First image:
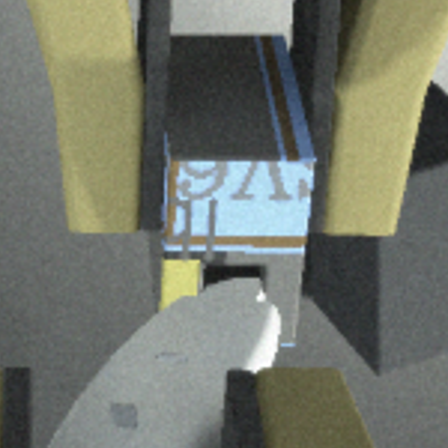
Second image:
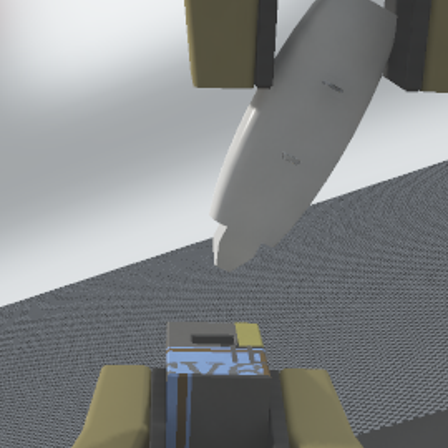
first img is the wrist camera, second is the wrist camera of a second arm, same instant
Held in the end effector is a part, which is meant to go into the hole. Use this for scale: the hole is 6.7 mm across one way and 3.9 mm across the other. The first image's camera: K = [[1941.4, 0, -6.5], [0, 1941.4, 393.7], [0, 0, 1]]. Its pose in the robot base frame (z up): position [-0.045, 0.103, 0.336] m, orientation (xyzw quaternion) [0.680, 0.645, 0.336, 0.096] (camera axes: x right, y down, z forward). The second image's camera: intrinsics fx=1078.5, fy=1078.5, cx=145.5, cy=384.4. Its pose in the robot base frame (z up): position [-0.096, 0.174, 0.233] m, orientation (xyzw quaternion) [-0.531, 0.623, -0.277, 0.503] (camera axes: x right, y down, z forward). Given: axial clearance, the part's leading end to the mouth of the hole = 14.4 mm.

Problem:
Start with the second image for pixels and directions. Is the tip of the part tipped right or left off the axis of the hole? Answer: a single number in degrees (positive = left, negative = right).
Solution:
26

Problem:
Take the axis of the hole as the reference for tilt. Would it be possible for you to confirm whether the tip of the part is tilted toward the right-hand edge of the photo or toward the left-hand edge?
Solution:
It is tilted toward the left-hand edge.

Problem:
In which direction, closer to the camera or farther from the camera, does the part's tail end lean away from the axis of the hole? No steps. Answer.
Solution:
Farther

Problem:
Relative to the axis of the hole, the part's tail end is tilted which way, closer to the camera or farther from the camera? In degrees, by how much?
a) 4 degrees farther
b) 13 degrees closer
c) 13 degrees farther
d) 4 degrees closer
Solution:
a

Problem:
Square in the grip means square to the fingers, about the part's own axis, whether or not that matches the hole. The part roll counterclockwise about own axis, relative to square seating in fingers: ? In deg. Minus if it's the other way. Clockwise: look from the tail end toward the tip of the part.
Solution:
14

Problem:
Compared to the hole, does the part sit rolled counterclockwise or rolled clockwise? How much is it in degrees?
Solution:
Counterclockwise, 13 degrees

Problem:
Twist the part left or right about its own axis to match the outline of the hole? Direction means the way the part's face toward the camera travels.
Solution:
Left

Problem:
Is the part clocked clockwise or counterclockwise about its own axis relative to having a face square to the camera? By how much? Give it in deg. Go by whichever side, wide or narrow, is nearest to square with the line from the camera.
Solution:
Counterclockwise, 23 degrees

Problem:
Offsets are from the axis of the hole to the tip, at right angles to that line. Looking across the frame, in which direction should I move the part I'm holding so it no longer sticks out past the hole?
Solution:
To the left.

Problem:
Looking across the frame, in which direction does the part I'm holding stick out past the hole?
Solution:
To the right.

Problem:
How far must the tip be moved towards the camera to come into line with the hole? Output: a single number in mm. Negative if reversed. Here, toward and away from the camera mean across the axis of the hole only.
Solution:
-8.8

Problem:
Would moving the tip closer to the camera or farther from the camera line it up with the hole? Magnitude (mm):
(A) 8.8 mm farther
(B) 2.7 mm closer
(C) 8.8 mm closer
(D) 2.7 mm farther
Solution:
A
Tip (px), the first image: [249, 283]
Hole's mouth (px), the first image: [234, 281]
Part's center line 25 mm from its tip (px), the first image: [152, 423]
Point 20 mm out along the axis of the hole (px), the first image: [250, 386]
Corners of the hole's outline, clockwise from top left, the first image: [204, 265], [266, 266], [263, 296], [202, 296]
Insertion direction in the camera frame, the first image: [0.02, -0.58, 0.81]
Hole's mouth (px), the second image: [213, 339]
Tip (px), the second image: [221, 267]
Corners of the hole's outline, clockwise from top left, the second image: [191, 334], [233, 335], [235, 344], [192, 343]
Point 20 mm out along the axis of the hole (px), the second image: [218, 216]
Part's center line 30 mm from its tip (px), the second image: [324, 78]
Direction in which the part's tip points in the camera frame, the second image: [-0.45, 0.84, 0.31]
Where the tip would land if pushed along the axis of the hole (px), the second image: [217, 359]
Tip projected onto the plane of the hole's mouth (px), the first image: [237, 210]

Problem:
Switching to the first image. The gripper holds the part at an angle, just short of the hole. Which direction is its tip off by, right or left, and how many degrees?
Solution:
Right, 26 degrees

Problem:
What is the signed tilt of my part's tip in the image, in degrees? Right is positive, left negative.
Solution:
26°
